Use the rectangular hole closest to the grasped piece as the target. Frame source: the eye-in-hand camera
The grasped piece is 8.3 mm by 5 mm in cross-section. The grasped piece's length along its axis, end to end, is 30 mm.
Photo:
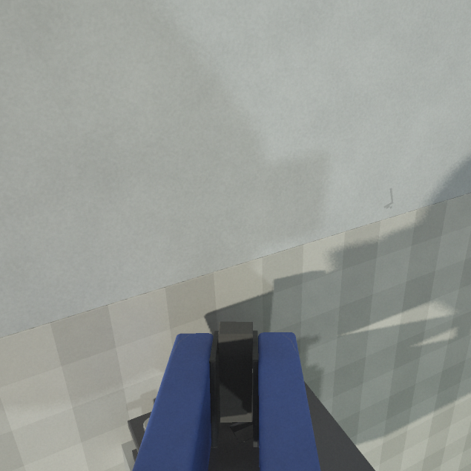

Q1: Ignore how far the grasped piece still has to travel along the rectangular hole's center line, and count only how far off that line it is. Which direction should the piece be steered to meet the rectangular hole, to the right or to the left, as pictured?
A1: It should be steered to the right.

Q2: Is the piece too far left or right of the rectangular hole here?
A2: left

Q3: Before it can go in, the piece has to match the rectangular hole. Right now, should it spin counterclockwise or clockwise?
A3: counterclockwise

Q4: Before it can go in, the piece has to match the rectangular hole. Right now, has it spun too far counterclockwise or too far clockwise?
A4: clockwise

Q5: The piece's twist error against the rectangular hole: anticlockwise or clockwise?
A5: The twist error is clockwise.

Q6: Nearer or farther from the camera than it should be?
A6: farther
